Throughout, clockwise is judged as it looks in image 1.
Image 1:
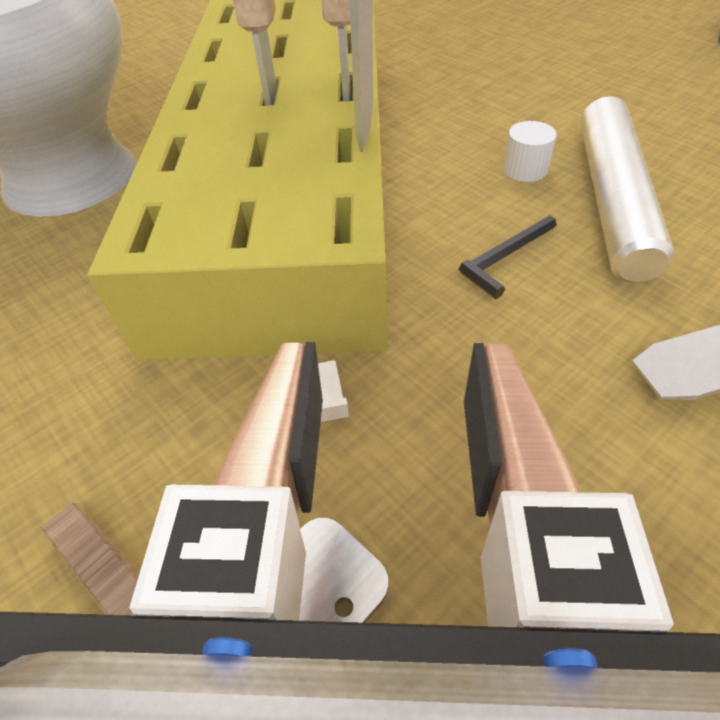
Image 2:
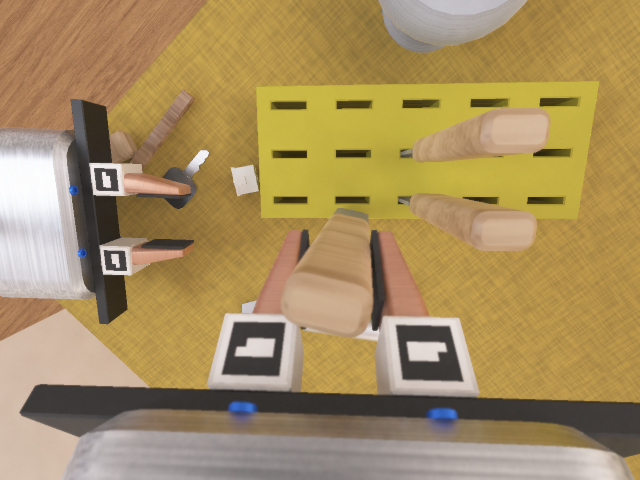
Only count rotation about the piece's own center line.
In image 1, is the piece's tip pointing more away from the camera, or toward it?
Away
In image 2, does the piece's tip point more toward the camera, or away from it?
Away
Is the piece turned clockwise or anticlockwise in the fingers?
Clockwise
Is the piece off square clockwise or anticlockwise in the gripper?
Clockwise
